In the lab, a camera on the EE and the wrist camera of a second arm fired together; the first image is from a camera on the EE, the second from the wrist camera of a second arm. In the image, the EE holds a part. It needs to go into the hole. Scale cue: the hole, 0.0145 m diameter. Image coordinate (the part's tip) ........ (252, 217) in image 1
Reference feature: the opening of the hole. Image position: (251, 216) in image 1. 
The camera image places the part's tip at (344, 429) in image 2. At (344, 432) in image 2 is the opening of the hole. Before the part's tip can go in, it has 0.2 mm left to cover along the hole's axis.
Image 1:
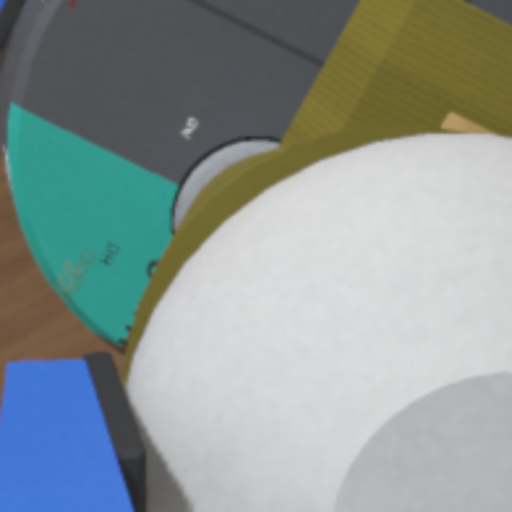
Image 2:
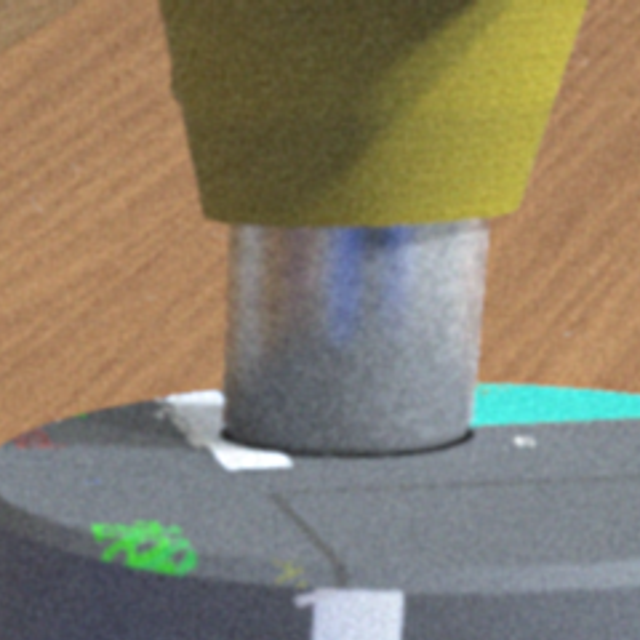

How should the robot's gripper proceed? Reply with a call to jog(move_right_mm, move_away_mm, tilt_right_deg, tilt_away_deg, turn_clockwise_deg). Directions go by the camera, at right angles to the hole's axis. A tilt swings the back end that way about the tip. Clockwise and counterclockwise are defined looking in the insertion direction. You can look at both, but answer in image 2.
jog(0.0, 0.0, 0, 0, 0)
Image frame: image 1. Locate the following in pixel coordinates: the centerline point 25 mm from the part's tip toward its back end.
(309, 291)
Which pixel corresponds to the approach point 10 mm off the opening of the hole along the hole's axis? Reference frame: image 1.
(272, 243)
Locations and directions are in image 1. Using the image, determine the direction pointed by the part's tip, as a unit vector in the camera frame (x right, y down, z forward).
[0.04, -0.34, 0.94]
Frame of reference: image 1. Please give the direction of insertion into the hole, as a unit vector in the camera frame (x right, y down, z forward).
[0.04, -0.34, 0.94]
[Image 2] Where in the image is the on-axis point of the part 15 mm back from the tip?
(360, 161)
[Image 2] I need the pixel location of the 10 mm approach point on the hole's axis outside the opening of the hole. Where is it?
(355, 256)
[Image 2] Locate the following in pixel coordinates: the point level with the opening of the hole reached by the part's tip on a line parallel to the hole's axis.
(344, 432)
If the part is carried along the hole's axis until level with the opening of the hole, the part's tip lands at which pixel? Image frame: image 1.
(251, 217)
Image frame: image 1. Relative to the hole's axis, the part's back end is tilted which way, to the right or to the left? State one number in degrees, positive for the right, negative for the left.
0.1
